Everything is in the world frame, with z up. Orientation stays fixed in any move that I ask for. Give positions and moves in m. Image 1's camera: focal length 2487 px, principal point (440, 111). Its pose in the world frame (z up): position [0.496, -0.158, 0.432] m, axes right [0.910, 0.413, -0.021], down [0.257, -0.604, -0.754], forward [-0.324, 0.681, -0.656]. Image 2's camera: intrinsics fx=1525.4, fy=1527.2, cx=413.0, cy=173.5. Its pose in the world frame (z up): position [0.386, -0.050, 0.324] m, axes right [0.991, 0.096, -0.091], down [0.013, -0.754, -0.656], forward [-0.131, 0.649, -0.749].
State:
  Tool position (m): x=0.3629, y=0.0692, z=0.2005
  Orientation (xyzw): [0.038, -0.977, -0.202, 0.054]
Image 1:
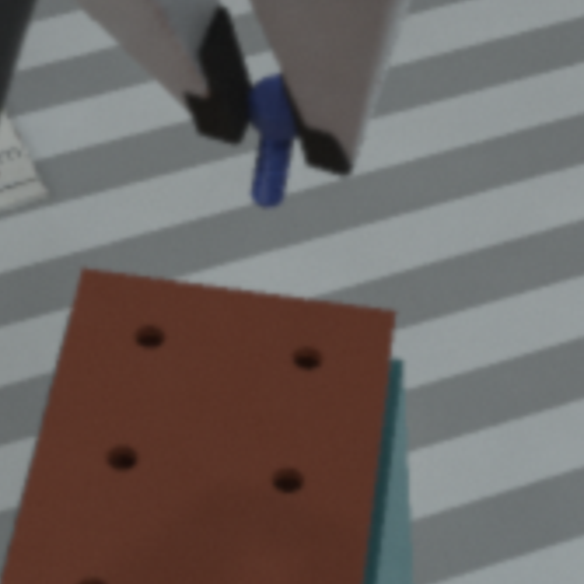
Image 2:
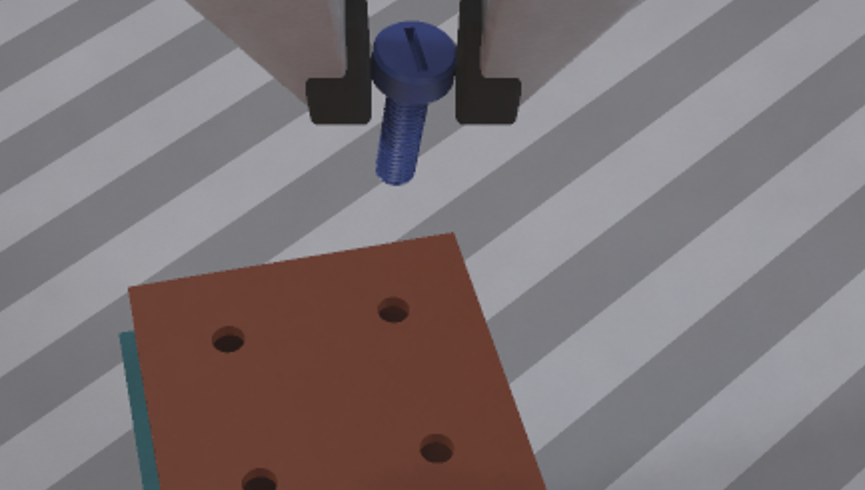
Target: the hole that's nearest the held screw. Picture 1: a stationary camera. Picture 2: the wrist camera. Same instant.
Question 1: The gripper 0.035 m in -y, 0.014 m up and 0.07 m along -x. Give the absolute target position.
x=0.2929, y=0.0342, z=0.2145
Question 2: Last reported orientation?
[0.038, -0.977, -0.202, 0.054]
